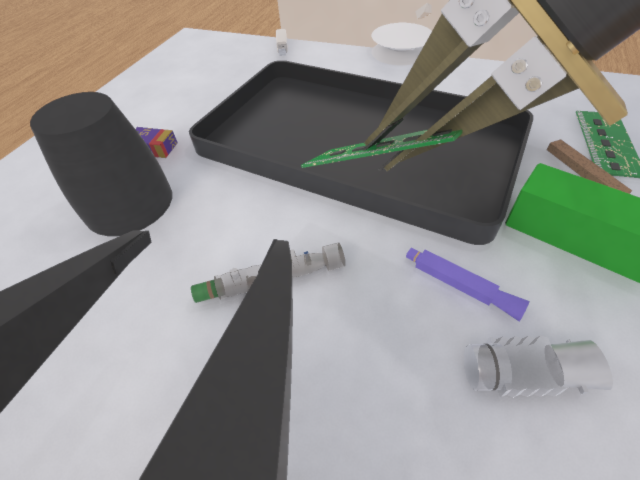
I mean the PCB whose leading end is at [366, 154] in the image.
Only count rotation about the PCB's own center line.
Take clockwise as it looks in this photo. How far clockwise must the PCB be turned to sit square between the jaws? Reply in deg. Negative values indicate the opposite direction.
-29
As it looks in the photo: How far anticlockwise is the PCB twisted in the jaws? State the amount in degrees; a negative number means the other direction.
-29
